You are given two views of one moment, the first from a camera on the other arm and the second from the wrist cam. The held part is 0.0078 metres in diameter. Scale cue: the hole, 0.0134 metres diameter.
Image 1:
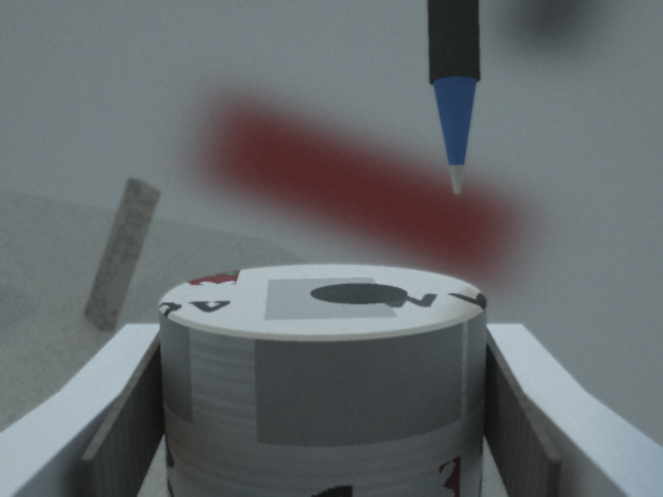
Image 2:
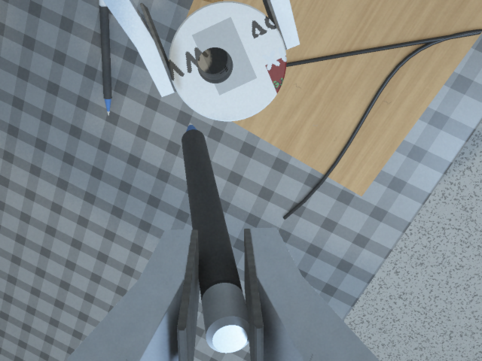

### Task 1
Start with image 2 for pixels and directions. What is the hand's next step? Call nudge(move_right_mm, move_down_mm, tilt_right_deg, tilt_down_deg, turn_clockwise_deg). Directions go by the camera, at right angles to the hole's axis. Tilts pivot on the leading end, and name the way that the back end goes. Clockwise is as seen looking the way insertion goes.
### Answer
nudge(9.7, -19.5, -4, -7, 0)
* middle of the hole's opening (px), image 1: (358, 293)
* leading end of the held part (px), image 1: (457, 193)
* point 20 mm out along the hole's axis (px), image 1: (358, 145)
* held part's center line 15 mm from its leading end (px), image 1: (455, 96)
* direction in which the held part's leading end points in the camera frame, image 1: [0.02, 1.00, 0.01]
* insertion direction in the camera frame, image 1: [0.01, 0.99, 0.15]
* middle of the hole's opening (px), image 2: (215, 65)
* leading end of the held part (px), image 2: (190, 123)
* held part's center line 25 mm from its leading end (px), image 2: (194, 148)
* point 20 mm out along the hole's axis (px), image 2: (217, 70)
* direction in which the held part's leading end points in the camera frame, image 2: [-0.15, -0.42, 0.90]
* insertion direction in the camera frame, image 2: [-0.08, -0.30, 0.95]
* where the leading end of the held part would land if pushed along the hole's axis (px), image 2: (190, 117)
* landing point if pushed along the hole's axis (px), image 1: (455, 271)

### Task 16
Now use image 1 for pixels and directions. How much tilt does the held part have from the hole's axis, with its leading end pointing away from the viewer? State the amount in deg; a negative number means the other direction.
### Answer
-8

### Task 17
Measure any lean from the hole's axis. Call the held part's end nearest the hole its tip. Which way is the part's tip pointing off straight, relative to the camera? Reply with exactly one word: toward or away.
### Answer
toward
